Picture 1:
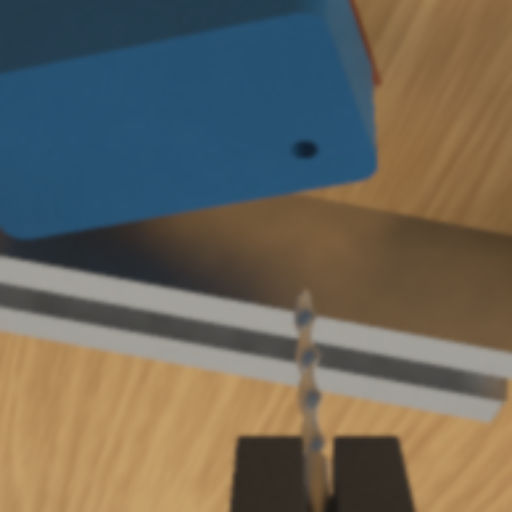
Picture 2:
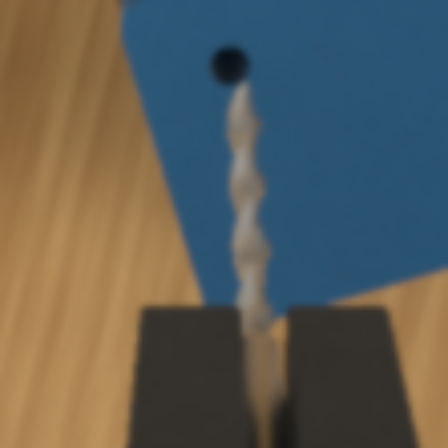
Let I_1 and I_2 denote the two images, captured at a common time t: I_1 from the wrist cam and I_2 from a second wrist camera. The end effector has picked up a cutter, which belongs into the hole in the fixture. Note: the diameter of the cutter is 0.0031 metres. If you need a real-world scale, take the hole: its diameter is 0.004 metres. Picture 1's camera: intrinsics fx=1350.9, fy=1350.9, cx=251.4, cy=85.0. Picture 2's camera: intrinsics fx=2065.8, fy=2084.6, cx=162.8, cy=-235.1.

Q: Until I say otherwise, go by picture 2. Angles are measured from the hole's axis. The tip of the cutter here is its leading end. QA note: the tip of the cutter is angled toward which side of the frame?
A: Right
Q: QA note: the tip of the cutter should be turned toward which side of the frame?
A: Left
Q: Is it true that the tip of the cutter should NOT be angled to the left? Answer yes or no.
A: no
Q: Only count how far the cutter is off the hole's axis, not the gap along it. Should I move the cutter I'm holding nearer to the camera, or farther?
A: I should move it farther.
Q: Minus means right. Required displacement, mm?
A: 0.8 mm
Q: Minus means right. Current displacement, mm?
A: -0.8 mm
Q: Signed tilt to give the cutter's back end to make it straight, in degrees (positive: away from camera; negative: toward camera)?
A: -19°
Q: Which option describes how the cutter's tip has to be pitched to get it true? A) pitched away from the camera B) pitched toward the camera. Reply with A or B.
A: A
